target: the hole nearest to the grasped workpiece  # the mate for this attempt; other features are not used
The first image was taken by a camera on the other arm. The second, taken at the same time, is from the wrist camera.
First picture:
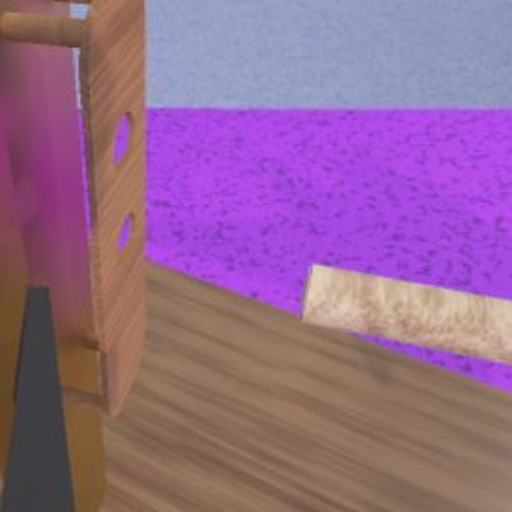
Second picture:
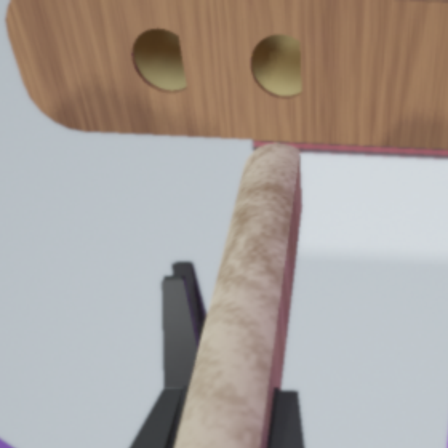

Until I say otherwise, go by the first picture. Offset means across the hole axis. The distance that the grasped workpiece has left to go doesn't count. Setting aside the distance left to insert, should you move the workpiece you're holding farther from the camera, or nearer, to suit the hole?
Nearer
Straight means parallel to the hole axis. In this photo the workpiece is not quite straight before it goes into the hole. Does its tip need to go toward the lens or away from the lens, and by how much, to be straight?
Away from the lens, 2°
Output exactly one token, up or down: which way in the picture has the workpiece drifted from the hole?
down
